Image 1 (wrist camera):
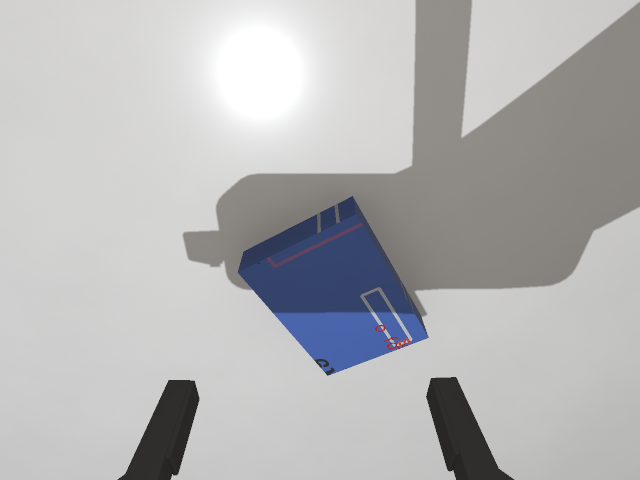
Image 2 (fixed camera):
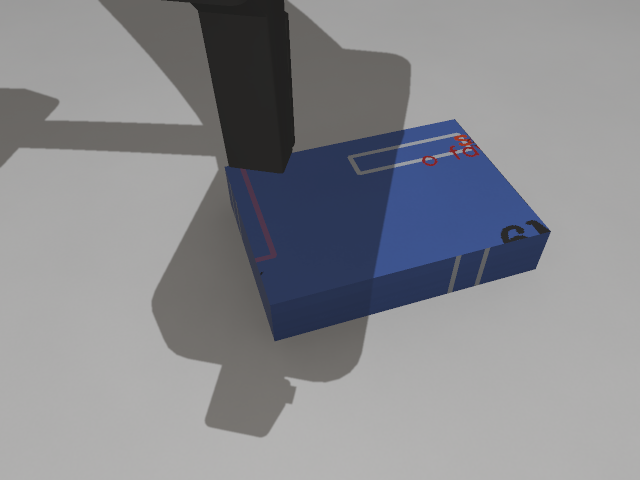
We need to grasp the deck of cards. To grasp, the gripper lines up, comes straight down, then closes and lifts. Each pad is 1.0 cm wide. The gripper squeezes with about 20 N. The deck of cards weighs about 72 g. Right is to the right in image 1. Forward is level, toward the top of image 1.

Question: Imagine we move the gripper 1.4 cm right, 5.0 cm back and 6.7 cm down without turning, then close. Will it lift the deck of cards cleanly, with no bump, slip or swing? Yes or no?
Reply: No

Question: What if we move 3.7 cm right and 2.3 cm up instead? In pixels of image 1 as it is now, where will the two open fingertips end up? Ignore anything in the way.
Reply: (308, 460) and (579, 456)

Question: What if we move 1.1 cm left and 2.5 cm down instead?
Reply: (185, 333) and (383, 332)
